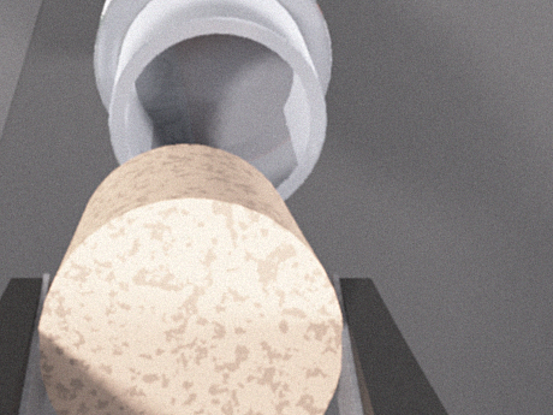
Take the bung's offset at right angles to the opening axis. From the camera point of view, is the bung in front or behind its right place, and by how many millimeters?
Behind, 3 mm
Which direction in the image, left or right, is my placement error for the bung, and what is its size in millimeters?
Left, 6 mm
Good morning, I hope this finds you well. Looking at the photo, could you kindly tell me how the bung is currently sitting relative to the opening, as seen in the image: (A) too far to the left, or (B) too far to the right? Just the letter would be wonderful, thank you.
A
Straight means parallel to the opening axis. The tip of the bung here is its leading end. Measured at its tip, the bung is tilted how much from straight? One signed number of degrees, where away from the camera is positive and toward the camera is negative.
+6.5°
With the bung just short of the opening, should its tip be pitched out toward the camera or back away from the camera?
Out toward the camera
